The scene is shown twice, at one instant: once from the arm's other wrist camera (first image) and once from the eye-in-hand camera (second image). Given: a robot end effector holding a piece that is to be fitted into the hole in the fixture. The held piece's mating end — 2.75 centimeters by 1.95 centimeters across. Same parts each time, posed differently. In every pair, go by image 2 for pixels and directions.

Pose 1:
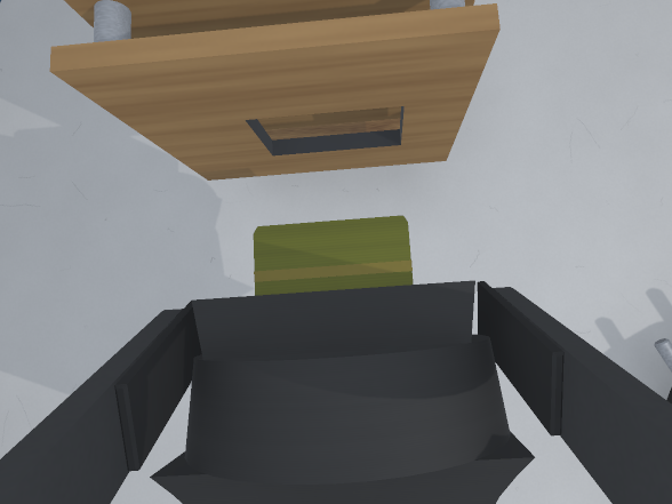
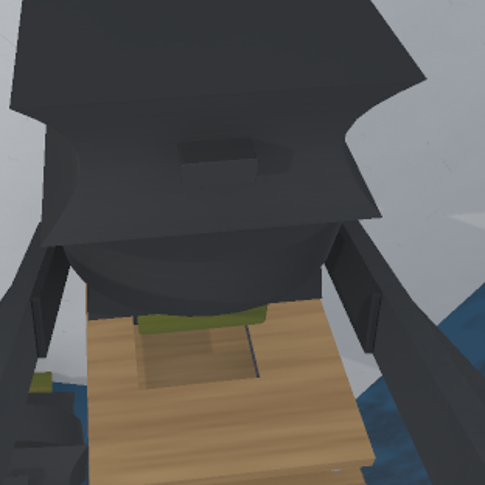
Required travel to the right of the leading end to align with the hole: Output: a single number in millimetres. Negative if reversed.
-0.1

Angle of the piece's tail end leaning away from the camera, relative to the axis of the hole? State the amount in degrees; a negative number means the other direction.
0

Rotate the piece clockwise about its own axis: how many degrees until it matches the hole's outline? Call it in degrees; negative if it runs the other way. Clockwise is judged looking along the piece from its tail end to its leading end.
0

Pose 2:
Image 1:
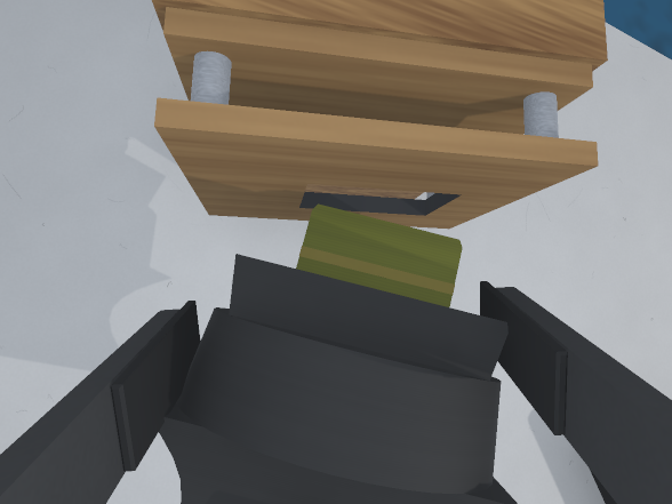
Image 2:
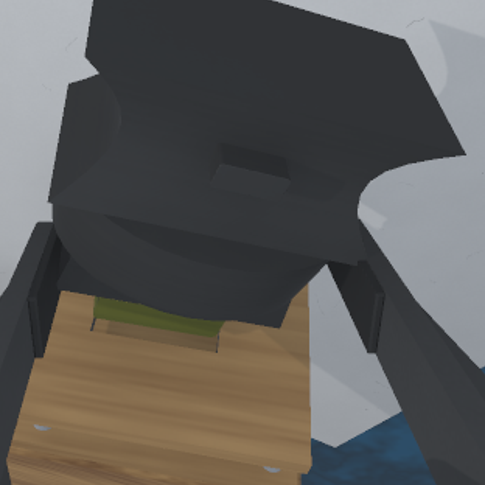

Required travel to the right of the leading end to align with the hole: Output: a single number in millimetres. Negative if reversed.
1.8

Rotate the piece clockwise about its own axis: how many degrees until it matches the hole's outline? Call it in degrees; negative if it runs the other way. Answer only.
9

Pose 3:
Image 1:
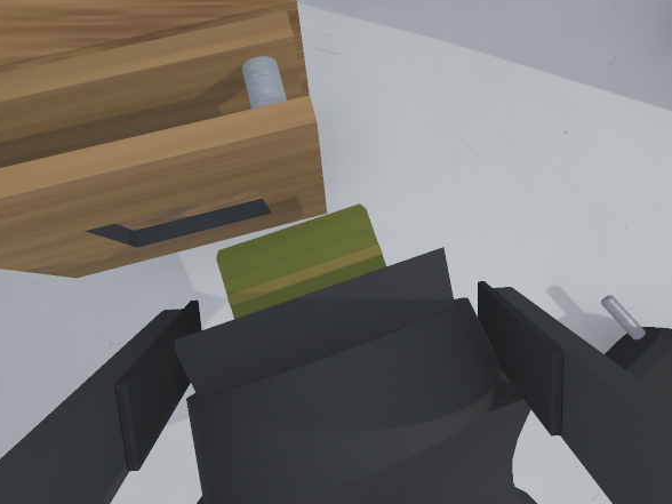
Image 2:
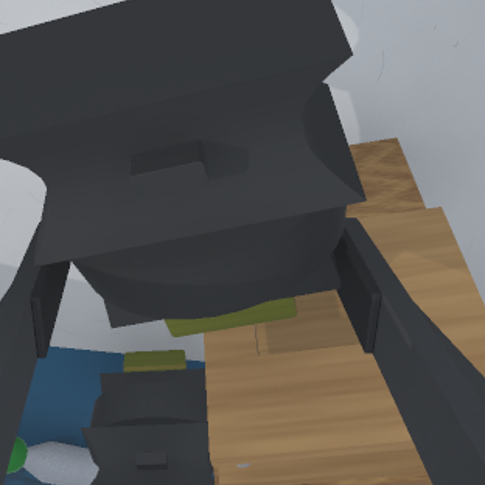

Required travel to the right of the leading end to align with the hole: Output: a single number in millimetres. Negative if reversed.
18.5

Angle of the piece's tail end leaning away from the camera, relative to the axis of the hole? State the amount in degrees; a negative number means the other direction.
0

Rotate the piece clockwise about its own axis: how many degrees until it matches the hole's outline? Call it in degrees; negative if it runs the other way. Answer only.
0

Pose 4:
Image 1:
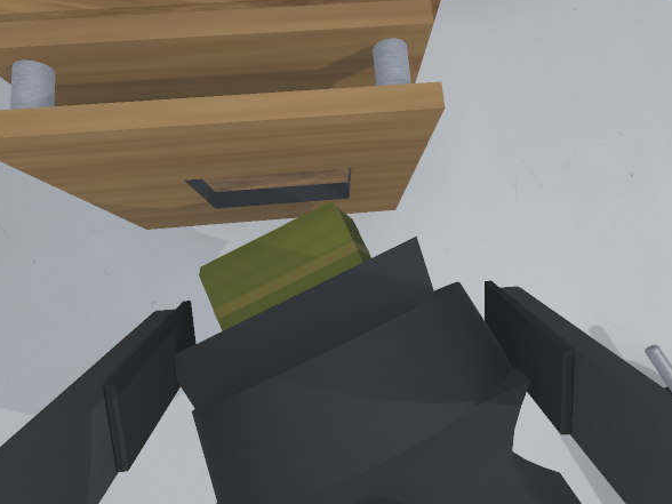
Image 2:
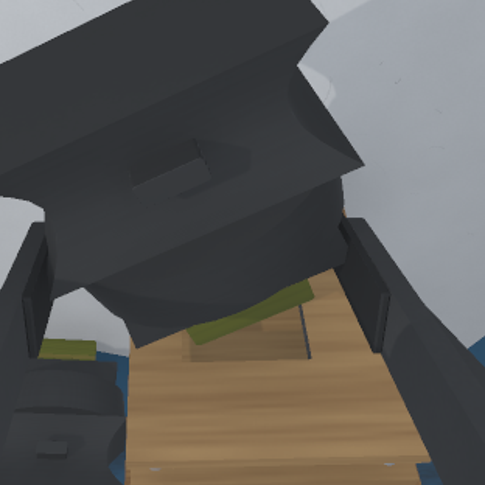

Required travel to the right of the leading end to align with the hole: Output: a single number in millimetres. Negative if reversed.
0.3

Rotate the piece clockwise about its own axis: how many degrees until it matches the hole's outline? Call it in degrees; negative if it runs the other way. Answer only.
11
